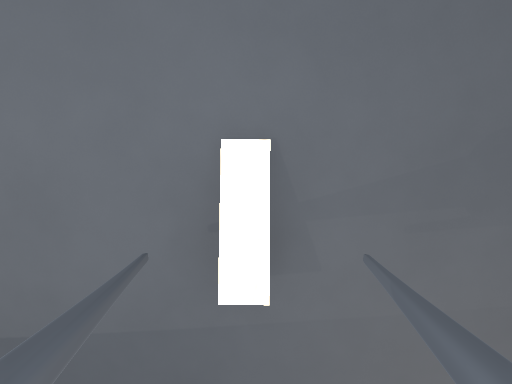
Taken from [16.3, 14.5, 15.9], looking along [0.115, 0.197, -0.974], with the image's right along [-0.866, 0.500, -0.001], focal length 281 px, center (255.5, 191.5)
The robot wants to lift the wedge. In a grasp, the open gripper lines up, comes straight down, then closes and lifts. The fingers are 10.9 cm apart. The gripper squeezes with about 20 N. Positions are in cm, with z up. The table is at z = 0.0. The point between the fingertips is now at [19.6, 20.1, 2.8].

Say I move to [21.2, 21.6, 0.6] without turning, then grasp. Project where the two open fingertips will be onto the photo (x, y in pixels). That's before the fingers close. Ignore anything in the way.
[152, 271] and [334, 272]

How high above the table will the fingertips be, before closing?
0.6 cm

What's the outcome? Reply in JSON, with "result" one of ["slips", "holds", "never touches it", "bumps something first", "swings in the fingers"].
{"result": "holds"}

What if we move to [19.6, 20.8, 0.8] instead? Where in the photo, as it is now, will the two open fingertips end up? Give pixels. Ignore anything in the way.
[167, 250] and [355, 251]

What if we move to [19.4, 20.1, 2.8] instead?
[150, 255] and [366, 256]
